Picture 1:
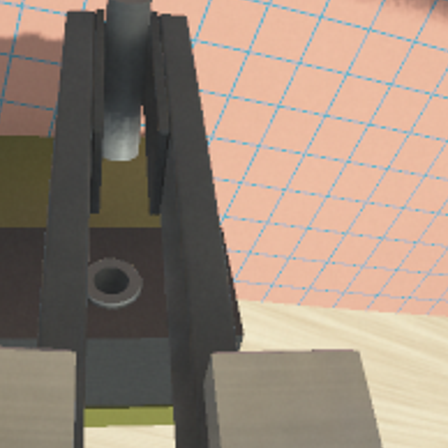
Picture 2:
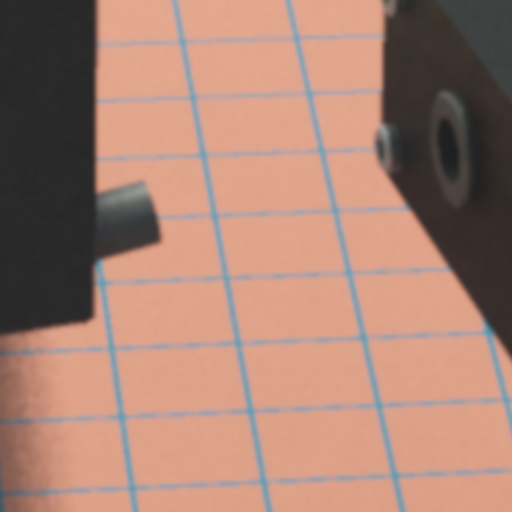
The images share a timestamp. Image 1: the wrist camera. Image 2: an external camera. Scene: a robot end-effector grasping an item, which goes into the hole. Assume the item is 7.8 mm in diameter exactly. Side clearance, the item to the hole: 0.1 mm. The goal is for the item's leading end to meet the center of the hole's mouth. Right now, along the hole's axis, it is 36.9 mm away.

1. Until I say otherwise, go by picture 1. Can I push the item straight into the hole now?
Not yet. Swing the item's tail end 9.4° towards the camera, pivoting on its leading end. Shift the item 2.2 mm towards the camera. Then guide it straight in.
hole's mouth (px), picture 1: (111, 280)
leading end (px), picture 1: (118, 150)
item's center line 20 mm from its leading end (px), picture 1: (125, 56)
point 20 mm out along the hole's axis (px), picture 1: (115, 219)
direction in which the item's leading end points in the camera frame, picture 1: [-0.06, 0.87, 0.50]
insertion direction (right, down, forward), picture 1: [-0.05, 0.77, 0.63]
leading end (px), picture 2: (151, 211)
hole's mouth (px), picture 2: (448, 150)
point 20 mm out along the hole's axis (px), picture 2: (288, 174)
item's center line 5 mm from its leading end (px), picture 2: (110, 223)
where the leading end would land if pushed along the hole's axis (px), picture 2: (448, 167)
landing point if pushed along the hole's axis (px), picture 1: (109, 273)
